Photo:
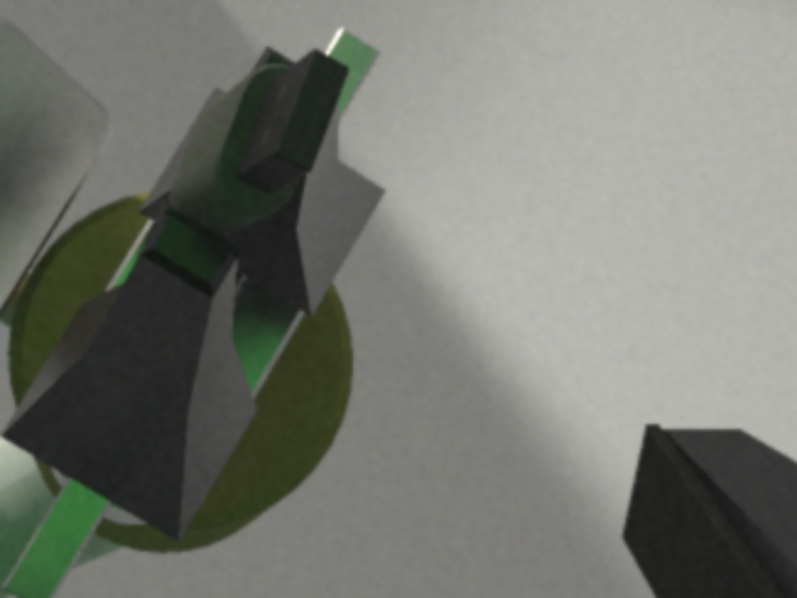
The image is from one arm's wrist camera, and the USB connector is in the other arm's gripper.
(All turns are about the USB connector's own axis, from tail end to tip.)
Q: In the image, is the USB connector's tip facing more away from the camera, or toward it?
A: Toward
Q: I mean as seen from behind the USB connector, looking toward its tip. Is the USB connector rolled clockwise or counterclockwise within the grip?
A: Clockwise
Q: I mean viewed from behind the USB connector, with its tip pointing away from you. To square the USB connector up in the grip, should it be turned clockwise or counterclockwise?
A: Counterclockwise
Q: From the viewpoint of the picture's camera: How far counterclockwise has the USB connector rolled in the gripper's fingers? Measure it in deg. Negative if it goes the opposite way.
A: 11
